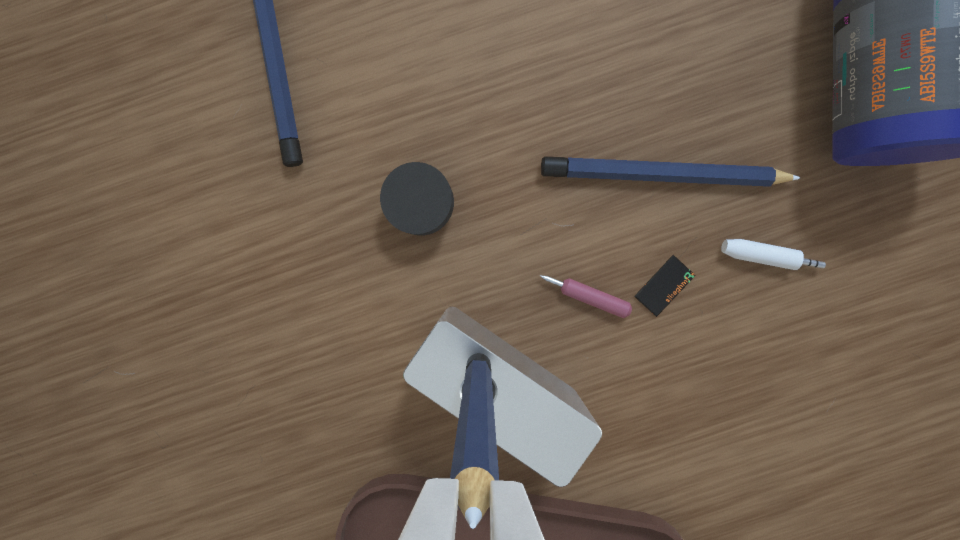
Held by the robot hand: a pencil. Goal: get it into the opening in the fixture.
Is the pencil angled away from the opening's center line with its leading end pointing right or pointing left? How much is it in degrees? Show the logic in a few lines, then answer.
Leading end at [478, 364]
50 mm back along its center line: [477, 397]
If it were straight, that would be at [477, 397]
The difference has a component of 0.4 px right
At about 3.14 px/mm, that's 0.4 / 3.14 = 0.1 mm
Its rear end leans asin(0.1 / 50) = 0° that way
So: 0°
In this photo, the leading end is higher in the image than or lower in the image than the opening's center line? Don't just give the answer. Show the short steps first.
Leading end at [478, 364], opening at [478, 391]
Gap along the axis ≈ 0.2 mm
Pushed straight in, it lands at [478, 364]
Its miss has a component of 26.9 px toward the top of the picture
Scale that way ≈ 2.41 px/mm
Offset = 26.9 / 2.41 = 11.2 mm
So: Higher
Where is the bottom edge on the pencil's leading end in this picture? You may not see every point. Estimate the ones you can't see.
[478, 374]
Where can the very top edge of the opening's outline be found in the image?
[478, 374]
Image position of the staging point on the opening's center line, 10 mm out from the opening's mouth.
[478, 398]
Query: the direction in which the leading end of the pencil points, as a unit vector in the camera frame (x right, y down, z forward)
[0.01, -0.03, 1.00]
